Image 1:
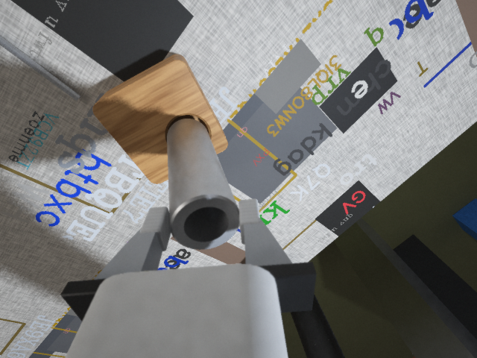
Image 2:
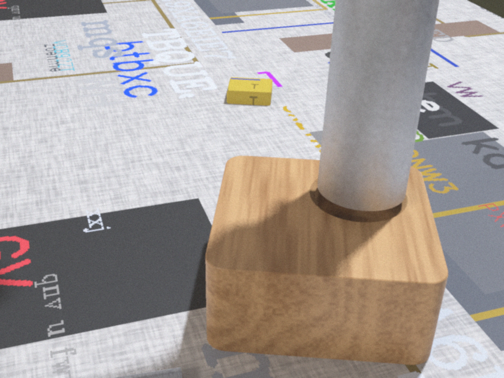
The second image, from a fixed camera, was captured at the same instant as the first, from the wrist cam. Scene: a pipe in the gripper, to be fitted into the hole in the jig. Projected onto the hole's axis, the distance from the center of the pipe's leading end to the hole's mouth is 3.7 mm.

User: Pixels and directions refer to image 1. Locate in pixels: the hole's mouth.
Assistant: x=188, y=135
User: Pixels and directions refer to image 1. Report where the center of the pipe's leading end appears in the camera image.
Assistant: x=188, y=138
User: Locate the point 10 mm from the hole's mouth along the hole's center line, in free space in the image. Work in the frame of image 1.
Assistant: x=189, y=140
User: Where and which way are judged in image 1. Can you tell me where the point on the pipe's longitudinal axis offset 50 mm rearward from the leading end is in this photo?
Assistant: x=194, y=165
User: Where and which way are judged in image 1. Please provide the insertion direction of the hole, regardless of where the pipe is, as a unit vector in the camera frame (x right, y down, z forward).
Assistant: [-0.21, -0.52, 0.83]
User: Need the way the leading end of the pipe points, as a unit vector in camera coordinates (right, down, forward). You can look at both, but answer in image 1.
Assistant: [-0.25, -0.51, 0.82]
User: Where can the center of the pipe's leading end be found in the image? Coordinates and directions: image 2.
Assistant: x=361, y=188
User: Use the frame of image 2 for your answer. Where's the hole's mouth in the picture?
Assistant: x=358, y=194
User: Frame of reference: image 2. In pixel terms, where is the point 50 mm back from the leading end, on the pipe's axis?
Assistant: x=377, y=70
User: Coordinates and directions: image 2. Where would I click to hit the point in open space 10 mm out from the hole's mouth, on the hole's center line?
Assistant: x=360, y=173
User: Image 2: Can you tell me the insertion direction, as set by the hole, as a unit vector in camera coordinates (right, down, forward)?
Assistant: [-0.02, 0.85, 0.53]
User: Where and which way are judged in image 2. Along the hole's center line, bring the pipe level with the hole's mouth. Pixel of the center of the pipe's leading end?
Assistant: x=360, y=196
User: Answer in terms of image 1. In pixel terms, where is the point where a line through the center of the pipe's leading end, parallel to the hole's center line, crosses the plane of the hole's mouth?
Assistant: x=188, y=137
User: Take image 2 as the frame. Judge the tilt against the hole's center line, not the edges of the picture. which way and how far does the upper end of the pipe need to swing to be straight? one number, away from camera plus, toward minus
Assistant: -3°
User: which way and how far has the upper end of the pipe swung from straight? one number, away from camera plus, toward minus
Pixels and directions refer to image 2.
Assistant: +3°
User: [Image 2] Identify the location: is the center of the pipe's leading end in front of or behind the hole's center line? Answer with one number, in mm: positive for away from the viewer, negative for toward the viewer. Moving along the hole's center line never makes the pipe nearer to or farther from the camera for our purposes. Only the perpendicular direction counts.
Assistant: -0.9
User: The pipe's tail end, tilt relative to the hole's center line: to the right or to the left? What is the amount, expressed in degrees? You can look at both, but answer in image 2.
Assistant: 0 degrees
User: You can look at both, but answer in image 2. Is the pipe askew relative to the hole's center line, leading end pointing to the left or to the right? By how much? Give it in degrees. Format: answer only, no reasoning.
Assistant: 0 degrees
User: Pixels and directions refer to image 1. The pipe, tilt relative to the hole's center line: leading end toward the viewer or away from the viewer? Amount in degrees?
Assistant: 0 degrees
